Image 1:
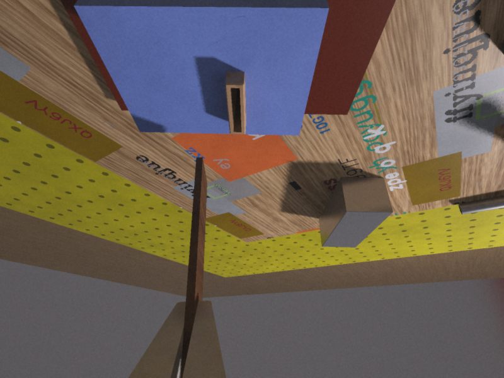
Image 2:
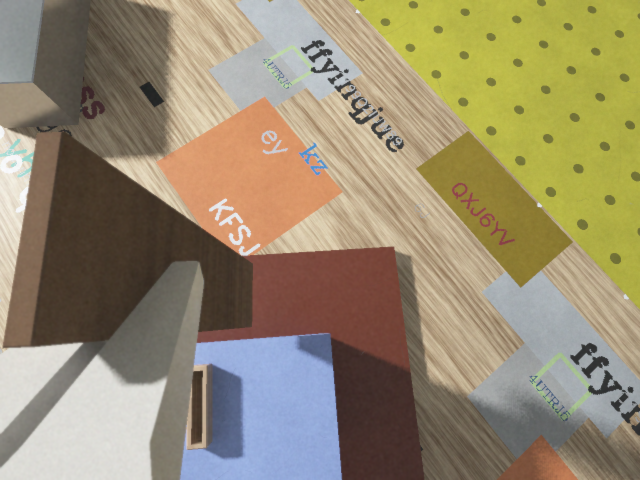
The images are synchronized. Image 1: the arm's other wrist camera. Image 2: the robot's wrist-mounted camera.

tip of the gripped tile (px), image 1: [202, 171]
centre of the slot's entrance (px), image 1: [236, 112]
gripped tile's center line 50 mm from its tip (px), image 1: [196, 271]
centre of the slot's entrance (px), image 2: [197, 406]
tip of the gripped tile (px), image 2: [248, 294]
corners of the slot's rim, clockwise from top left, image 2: [192, 371], [202, 370], [202, 443], [190, 444]
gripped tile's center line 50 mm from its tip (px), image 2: [194, 279]
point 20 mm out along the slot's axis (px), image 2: [176, 421]
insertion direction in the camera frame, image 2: [-0.05, 0.25, 0.97]
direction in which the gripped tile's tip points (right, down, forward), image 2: [0.04, 0.22, 0.97]
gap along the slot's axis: 4.2 mm
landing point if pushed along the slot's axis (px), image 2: [250, 296]
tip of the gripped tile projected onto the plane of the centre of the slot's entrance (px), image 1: [203, 164]
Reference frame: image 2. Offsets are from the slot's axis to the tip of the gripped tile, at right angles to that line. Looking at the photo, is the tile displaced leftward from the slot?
No
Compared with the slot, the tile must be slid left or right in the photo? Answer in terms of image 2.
Left
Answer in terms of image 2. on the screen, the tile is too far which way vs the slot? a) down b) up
b
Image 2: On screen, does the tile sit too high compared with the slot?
Yes
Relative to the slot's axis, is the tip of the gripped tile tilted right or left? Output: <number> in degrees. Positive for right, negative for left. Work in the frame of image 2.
5
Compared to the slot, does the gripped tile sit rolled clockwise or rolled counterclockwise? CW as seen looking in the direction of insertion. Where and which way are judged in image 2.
clockwise
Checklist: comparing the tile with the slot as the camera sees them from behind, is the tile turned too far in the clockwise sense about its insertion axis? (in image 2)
Yes
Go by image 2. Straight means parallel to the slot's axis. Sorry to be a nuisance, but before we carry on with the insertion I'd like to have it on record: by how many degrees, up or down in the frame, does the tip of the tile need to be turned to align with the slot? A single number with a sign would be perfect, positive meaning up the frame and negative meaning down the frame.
-2°
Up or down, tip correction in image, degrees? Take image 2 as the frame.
Down 2°
